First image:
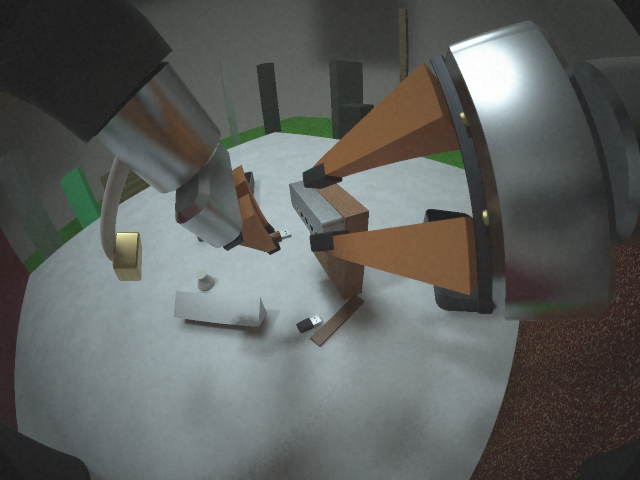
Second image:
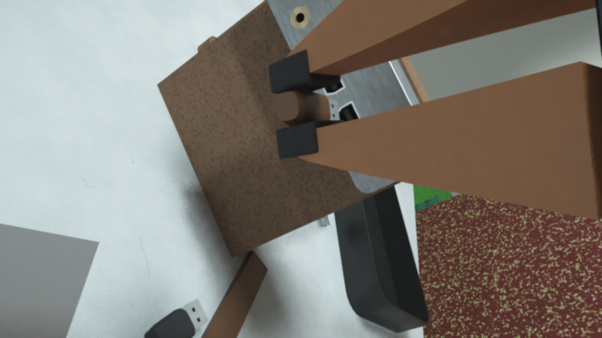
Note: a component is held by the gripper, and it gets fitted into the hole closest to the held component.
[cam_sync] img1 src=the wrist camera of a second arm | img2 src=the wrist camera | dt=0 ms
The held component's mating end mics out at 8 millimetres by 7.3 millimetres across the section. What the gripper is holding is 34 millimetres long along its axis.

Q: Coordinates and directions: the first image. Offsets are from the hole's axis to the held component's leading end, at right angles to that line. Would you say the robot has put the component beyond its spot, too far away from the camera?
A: No

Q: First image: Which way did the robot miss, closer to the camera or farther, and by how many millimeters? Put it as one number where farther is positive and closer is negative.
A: -1 mm

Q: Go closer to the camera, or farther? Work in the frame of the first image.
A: Farther.

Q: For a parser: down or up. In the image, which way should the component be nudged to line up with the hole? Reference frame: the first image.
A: down

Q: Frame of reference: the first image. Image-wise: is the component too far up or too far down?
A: Too far up

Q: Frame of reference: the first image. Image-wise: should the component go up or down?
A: Down
